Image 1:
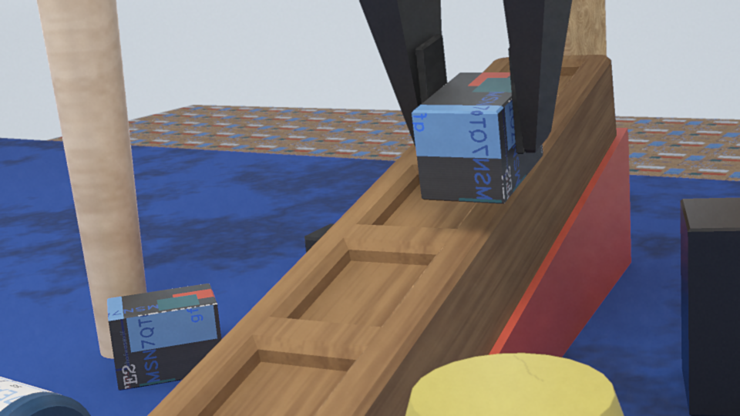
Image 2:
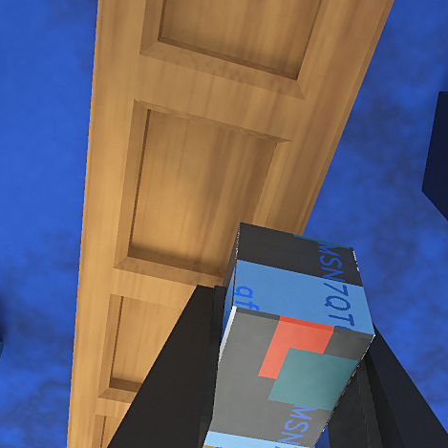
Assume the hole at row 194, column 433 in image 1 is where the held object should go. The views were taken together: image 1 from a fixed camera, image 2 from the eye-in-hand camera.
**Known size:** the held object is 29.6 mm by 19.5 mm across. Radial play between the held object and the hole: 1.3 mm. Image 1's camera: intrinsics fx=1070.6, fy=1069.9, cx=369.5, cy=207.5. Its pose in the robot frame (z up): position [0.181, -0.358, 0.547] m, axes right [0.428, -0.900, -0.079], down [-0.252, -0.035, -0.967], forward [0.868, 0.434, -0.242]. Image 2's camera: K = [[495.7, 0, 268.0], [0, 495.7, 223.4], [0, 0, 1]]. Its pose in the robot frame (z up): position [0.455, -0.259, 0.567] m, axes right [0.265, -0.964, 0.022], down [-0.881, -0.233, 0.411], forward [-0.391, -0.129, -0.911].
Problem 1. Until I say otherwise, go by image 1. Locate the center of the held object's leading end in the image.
[484, 178]
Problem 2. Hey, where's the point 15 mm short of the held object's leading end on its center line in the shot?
[478, 116]
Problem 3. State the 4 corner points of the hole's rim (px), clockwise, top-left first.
[416, 167], [495, 169], [452, 224], [366, 220]
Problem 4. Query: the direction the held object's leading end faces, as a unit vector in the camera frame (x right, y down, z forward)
[0.12, 0.92, 0.37]
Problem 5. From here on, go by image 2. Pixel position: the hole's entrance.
[194, 210]
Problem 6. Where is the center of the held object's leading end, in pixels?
[273, 299]
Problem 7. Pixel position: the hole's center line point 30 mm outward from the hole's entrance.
[159, 335]
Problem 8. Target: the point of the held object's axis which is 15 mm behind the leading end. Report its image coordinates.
[274, 363]
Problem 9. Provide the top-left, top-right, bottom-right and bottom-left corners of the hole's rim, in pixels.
[145, 113], [277, 148], [233, 287], [124, 262]
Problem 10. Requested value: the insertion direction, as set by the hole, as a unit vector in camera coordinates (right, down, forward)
[0.03, -0.57, 0.82]
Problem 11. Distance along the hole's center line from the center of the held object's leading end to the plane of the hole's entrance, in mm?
8.8 mm
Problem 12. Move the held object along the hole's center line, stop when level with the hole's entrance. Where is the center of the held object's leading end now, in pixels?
[274, 267]
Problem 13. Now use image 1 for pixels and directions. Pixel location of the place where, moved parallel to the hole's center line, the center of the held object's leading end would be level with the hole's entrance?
[488, 212]
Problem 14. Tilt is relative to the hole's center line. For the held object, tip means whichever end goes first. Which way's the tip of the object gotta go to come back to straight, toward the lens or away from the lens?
Away
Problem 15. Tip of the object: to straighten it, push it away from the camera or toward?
Away
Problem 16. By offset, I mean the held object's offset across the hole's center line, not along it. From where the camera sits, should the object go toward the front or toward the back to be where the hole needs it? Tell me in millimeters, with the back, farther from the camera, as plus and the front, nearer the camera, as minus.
+15.0 mm
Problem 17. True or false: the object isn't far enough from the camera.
True
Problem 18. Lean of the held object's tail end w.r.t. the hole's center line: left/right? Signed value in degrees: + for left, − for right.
-2.0
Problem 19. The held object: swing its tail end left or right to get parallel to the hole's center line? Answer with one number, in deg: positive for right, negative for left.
-2.0
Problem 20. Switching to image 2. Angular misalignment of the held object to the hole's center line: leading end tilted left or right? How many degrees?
1.3° left
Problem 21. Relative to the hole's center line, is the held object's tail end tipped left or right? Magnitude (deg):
1.3° right
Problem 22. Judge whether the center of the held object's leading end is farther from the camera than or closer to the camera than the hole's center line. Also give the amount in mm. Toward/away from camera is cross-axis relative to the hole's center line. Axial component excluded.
10.9 mm farther
